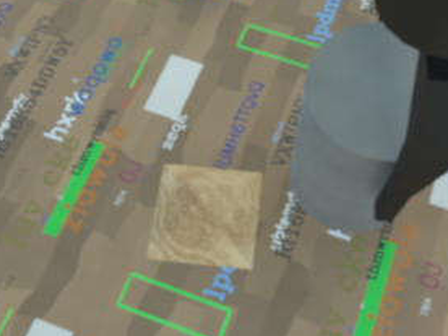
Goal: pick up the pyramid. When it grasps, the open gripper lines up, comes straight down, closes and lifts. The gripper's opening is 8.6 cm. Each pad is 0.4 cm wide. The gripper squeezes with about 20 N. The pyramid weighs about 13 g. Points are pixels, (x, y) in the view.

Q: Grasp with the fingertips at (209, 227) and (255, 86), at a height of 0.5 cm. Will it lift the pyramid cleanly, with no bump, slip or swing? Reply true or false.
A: false
